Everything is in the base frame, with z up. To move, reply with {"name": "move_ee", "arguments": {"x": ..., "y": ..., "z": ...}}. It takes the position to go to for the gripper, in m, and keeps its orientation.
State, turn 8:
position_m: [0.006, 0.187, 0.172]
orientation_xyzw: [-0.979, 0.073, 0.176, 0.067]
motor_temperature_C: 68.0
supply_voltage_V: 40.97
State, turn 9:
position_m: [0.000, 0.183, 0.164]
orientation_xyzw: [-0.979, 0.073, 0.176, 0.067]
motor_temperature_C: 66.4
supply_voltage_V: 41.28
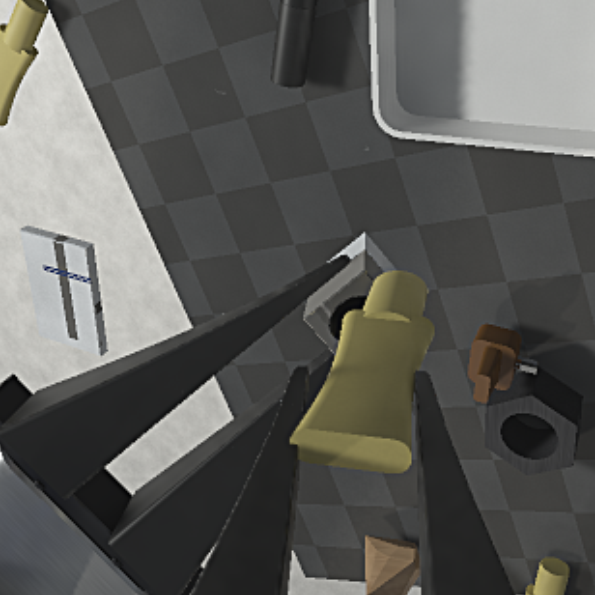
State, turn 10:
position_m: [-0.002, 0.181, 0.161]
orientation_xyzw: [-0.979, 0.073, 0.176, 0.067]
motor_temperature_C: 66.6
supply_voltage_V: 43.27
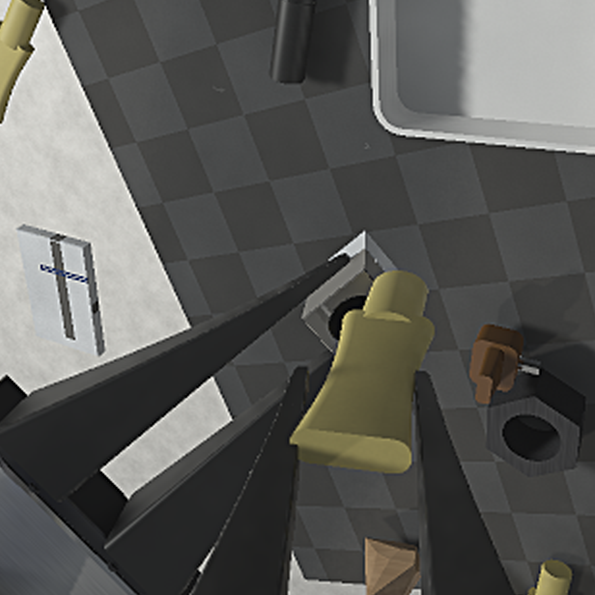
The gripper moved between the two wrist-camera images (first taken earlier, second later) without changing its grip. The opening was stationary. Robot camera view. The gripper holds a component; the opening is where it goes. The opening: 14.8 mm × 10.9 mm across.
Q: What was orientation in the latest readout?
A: [-0.979, 0.073, 0.176, 0.067]
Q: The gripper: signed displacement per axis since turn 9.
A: [-0.002, -0.002, -0.003]
